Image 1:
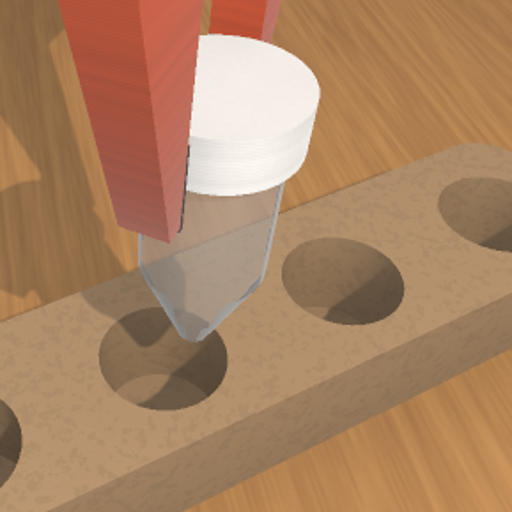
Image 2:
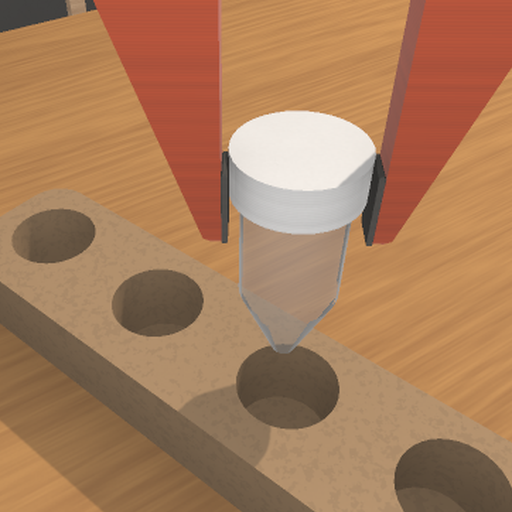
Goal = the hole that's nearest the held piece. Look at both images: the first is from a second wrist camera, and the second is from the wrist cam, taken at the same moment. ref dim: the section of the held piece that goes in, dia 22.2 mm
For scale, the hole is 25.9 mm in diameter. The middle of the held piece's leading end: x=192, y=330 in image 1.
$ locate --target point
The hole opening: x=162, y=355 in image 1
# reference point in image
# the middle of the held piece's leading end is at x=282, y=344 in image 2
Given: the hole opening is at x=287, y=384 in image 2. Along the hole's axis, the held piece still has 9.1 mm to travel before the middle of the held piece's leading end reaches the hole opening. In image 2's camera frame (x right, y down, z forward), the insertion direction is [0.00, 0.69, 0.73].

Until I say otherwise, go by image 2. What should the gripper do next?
Shift the held piece 2 mm right and 5 mm toward the camera. Then guide it straight in.
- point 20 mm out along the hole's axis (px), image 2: x=294, y=332
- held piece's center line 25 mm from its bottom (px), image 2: x=290, y=270
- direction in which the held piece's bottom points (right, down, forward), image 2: [0.01, 0.70, 0.71]
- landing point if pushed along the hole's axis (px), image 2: x=280, y=367
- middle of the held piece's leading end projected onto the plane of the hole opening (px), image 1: x=190, y=358
